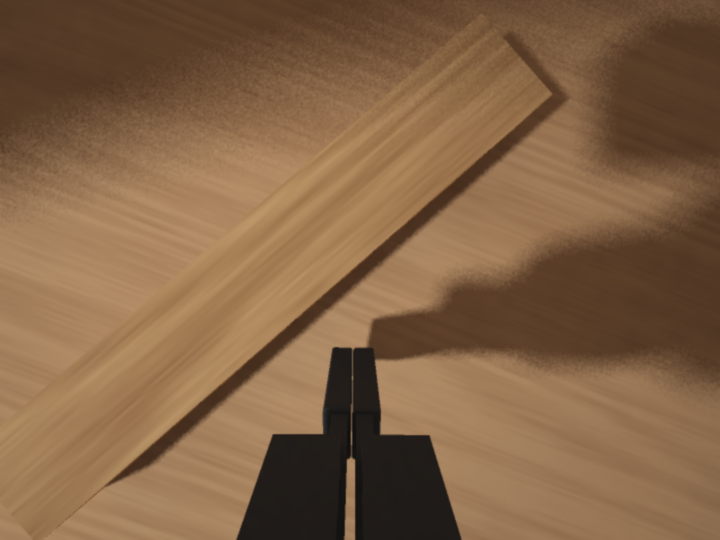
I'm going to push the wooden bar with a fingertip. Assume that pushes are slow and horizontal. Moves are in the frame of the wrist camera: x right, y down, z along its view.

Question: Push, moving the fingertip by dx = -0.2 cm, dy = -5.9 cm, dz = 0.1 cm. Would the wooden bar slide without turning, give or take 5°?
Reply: No.

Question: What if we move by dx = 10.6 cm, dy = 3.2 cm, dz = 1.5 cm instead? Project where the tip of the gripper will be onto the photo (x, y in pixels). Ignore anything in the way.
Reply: (619, 435)

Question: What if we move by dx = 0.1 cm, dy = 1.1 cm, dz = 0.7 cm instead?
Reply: (356, 392)

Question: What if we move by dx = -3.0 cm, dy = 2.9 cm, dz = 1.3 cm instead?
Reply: (277, 430)

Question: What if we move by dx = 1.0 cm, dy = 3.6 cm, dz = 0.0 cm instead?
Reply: (381, 469)

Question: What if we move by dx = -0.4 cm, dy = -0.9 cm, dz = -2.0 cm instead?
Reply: (337, 355)
